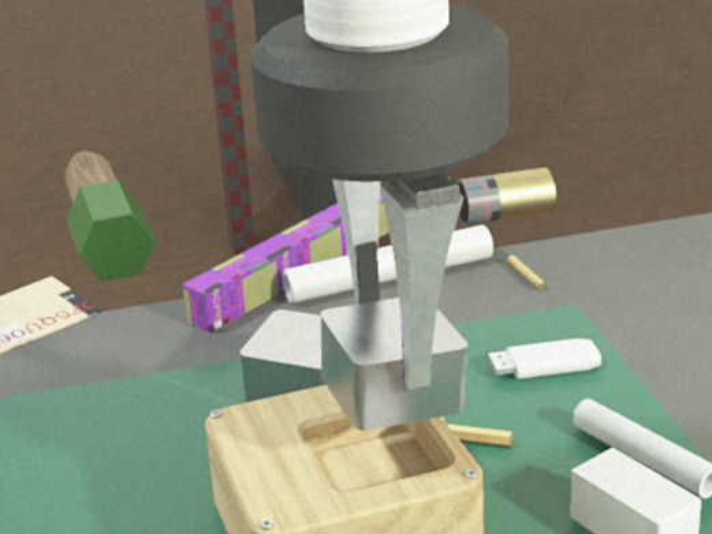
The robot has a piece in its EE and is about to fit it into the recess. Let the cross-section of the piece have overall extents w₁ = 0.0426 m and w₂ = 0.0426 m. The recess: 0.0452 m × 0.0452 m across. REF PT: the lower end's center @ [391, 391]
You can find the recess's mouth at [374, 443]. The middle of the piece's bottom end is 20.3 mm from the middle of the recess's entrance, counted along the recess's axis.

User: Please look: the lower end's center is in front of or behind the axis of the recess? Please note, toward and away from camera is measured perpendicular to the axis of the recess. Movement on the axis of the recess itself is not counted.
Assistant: Behind
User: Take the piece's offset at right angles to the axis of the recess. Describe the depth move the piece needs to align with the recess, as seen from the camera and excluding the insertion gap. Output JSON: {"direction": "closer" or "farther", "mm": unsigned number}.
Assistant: {"direction": "closer", "mm": 3}
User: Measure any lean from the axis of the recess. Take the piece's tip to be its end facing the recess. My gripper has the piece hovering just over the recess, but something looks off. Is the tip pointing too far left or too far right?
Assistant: Too far left.
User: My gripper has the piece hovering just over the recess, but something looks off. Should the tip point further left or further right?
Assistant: Further right.
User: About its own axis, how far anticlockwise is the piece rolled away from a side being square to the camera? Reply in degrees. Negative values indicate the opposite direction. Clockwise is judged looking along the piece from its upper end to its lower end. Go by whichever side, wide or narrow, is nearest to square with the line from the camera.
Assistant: 22
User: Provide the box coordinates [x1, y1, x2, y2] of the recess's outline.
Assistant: [298, 399, 454, 491]
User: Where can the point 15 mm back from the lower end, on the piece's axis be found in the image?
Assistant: [391, 356]
